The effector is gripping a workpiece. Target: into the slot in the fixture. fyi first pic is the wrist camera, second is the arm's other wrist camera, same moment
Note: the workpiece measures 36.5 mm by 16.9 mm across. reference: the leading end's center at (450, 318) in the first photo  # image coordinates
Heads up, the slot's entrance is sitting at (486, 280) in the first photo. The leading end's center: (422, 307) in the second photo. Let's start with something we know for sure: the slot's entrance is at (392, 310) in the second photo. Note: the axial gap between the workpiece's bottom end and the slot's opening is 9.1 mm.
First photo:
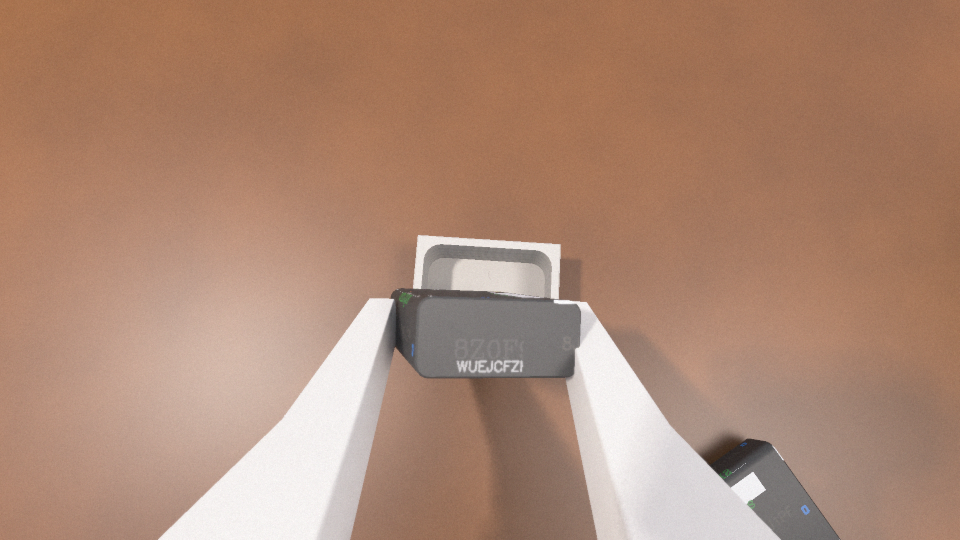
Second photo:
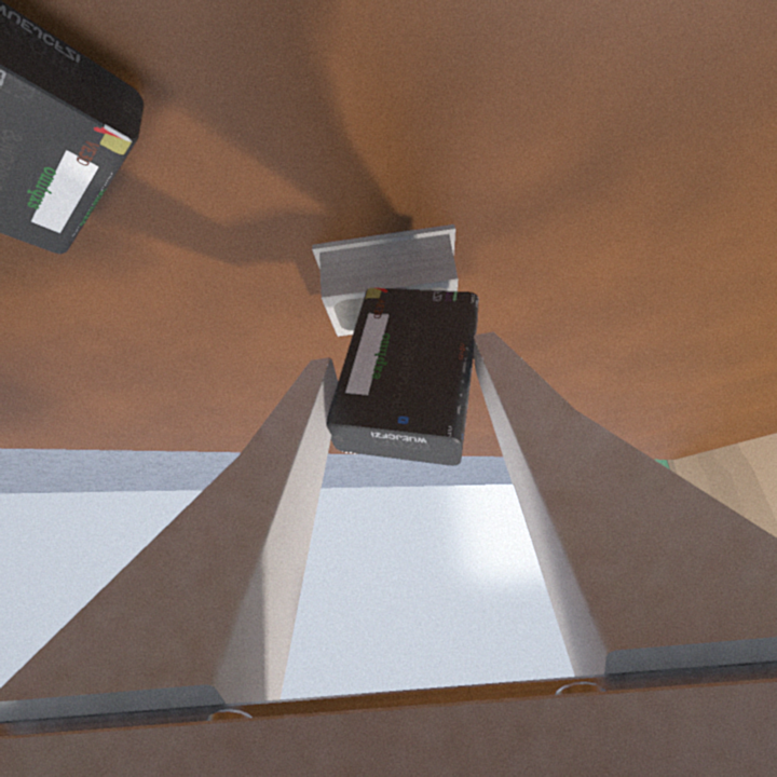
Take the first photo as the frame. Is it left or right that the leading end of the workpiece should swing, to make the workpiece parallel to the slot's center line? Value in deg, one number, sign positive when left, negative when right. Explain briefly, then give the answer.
Leading end at (450, 318)
50 mm back along its center line: (500, 338)
If it were straight, that would be at (440, 286)
The difference has a component of 60.6 px right
At about 4.72 px/mm, that's 60.6 / 4.72 = 12.8 mm
Its rear end leans asin(12.8 / 50) = 15° that way, so its leading end points left
Answer: -15

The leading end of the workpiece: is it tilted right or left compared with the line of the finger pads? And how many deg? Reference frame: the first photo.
15° left

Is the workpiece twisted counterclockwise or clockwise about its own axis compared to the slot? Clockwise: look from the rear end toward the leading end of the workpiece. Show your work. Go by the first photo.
Across its leading end, its midline runs from (449, 344) to (451, 291)
Matched to the slot, that would run from (448, 344) to (453, 291)
So it's rolled about 3° counterclockwise
Answer: Counterclockwise

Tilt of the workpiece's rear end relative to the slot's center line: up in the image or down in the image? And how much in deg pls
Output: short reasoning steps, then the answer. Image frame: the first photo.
Leading end at (450, 318)
50 mm back along its center line: (500, 338)
If it were straight, that would be at (440, 286)
The difference has a component of 49.3 px down in the image
At about 4.68 px/mm, that's 49.3 / 4.68 = 10.5 mm
Its rear end leans asin(10.5 / 50) = 12° that way, so its leading end points up in the image
Answer: 12° down

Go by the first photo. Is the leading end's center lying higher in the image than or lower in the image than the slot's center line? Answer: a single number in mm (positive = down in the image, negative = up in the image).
13.5

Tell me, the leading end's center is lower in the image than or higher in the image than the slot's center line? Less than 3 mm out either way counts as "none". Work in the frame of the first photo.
Lower

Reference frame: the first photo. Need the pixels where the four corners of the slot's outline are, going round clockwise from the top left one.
(425, 243), (552, 251), (549, 318), (419, 309)

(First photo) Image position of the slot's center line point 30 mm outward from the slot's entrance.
(488, 257)

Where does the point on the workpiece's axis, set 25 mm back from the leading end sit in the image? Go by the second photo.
(409, 368)

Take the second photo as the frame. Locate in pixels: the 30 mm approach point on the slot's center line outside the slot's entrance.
(401, 385)

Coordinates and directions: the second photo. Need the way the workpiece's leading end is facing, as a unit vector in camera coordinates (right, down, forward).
[0.19, -0.83, 0.52]

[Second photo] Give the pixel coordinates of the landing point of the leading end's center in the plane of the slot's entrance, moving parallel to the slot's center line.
(418, 284)

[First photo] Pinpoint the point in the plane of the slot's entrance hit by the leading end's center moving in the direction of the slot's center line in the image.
(452, 321)

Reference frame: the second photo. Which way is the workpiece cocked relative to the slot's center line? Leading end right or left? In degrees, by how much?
16° right

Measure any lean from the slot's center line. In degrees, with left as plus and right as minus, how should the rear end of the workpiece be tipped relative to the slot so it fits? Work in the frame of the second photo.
-16°
